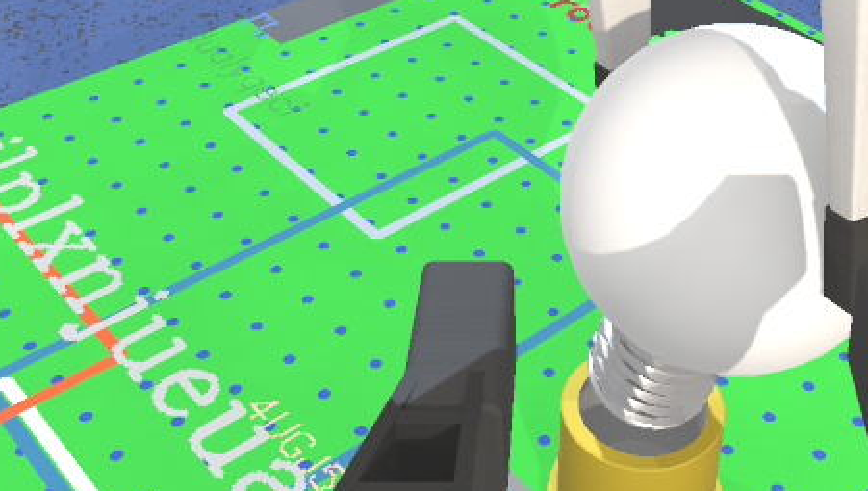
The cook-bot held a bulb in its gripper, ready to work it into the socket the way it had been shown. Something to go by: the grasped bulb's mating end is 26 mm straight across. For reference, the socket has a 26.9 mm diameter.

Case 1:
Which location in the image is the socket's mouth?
(643, 404)

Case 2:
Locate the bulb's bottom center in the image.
(647, 374)

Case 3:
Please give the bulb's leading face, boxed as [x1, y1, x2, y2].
[590, 323, 703, 428]

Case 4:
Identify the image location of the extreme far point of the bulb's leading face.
(654, 325)

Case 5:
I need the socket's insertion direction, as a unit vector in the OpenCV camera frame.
[-0.04, 0.84, 0.53]

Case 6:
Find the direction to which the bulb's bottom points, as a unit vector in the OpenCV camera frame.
[-0.21, 0.67, 0.71]

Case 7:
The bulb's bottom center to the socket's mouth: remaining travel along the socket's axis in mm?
9 mm

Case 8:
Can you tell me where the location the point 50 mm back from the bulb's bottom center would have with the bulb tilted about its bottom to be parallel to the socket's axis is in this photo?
(666, 177)

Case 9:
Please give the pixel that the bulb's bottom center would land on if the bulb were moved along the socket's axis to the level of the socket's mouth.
(644, 404)

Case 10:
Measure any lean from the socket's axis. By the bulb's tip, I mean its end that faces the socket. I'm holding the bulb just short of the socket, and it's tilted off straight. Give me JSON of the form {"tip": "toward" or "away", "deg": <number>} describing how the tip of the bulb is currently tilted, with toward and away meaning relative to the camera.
{"tip": "away", "deg": 13.1}

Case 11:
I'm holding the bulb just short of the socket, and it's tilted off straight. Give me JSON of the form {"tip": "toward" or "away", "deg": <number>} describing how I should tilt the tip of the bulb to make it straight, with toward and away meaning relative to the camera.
{"tip": "toward", "deg": 13.1}

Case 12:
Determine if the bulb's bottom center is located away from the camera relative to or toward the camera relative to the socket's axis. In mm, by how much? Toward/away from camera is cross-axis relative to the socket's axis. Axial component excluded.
0 mm

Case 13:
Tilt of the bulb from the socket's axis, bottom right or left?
left

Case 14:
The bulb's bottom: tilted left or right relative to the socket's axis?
left
